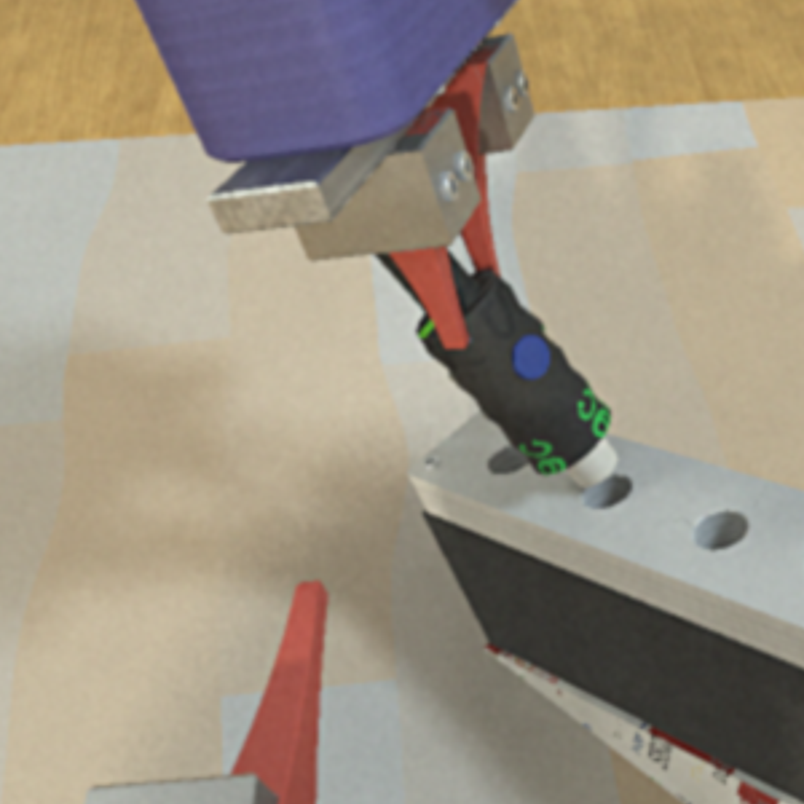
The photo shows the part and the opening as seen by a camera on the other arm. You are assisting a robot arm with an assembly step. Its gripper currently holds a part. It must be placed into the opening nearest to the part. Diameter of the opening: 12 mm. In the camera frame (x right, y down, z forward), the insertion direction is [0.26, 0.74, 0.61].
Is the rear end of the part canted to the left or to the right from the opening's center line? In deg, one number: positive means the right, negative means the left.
-17
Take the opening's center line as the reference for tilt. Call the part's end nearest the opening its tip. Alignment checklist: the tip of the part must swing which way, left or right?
left
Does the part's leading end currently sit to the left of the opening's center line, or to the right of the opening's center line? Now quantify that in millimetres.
Left, 0.1 mm
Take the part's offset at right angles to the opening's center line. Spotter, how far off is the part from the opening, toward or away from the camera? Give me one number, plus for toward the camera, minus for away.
-4.1 mm
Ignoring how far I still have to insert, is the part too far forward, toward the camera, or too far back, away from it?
It's too far back.
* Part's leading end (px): (597, 469)
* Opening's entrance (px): (606, 491)
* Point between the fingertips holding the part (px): (475, 314)
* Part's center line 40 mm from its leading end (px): (489, 343)
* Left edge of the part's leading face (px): (579, 482)
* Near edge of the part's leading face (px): (601, 481)
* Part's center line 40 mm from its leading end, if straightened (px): (542, 320)
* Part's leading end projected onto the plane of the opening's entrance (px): (602, 481)
